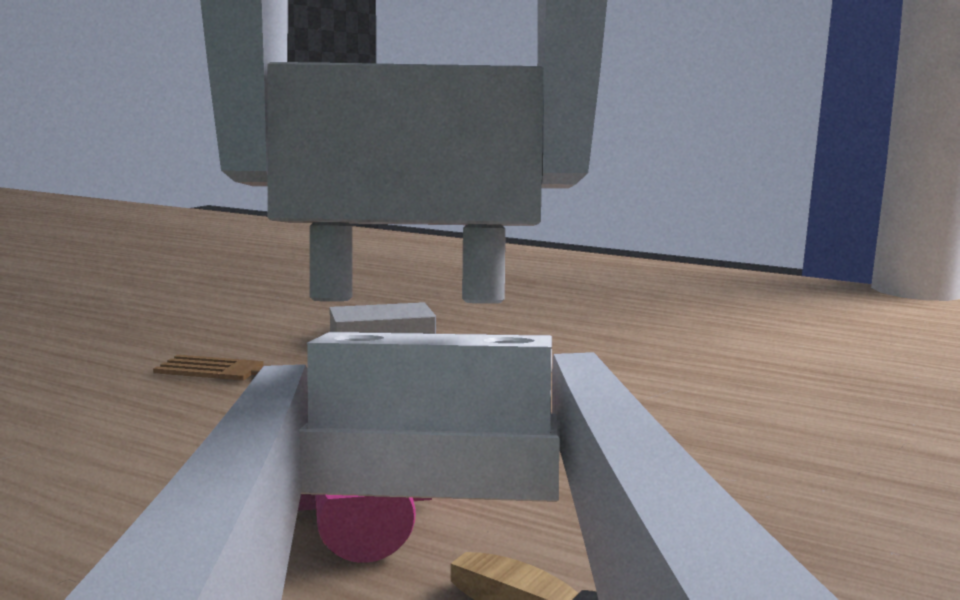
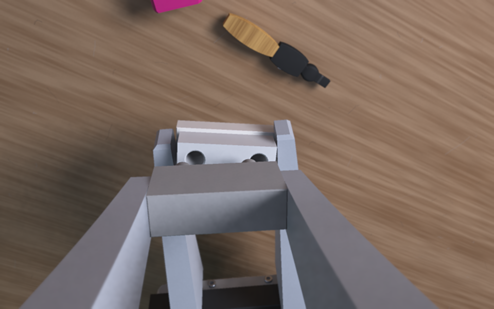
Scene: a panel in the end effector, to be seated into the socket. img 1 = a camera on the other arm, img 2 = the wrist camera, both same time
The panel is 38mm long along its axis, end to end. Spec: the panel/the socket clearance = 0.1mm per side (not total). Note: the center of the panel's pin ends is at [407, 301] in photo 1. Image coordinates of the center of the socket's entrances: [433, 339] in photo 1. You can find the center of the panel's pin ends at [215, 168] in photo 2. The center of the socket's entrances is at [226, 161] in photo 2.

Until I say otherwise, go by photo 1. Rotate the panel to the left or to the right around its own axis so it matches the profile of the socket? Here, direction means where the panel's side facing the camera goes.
left
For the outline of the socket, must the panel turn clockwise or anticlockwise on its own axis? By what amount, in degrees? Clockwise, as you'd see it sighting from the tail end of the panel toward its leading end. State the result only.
clockwise, 5°
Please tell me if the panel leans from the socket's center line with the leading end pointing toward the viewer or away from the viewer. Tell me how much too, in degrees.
toward, 1°
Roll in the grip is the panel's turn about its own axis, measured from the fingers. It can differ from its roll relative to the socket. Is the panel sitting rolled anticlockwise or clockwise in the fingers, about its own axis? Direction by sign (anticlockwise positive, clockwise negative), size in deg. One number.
0
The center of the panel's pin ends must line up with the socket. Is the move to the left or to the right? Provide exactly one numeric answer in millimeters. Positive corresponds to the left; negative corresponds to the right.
-4.5
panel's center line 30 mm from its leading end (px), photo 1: [408, 122]
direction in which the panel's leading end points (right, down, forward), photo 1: [-0.01, 1.00, 0.06]
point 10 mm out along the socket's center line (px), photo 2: [227, 171]
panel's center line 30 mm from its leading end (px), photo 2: [217, 202]
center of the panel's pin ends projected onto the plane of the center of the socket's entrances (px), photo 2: [215, 162]
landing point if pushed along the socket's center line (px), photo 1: [407, 339]
